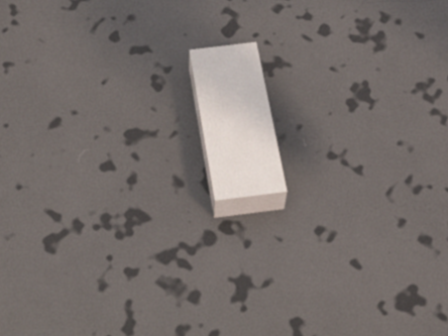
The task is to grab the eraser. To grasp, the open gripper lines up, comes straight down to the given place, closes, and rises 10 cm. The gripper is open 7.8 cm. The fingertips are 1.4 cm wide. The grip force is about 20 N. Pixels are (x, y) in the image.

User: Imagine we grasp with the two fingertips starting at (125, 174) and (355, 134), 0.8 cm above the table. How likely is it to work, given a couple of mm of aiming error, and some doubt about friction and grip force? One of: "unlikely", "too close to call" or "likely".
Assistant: likely
